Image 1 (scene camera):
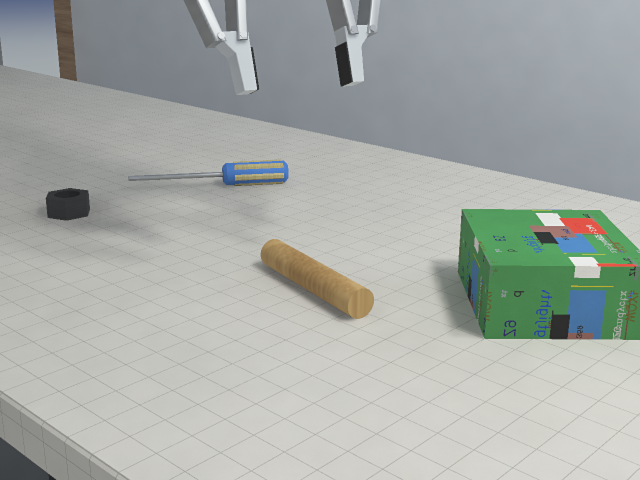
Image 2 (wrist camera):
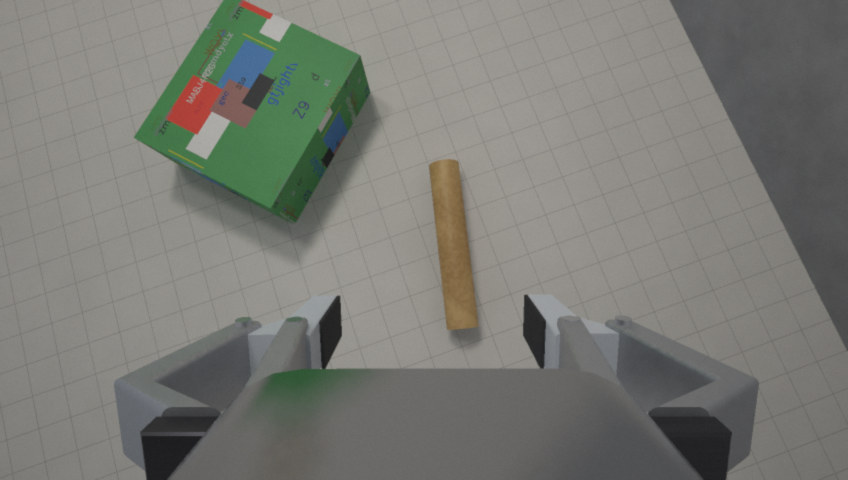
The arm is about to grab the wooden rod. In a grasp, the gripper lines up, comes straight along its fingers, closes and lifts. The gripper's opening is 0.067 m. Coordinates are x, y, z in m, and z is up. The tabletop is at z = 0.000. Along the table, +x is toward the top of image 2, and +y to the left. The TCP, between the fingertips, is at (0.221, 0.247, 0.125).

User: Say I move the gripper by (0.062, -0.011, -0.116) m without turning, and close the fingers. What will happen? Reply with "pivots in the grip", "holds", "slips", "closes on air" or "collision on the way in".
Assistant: holds

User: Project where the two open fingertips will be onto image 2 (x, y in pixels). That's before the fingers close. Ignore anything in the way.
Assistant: (397, 219) and (501, 219)

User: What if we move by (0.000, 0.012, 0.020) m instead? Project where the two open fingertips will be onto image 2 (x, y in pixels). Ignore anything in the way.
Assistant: (292, 315) and (497, 314)

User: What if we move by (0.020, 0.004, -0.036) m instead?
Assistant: (350, 271) and (497, 271)

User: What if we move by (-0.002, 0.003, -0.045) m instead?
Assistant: (353, 321) and (497, 321)

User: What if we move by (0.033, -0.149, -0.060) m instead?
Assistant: (658, 250) and (792, 249)

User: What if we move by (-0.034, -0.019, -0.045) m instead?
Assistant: (399, 392) and (547, 392)

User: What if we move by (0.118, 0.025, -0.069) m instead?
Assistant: (327, 105) and (445, 103)

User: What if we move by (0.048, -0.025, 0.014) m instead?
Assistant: (408, 178) and (598, 176)
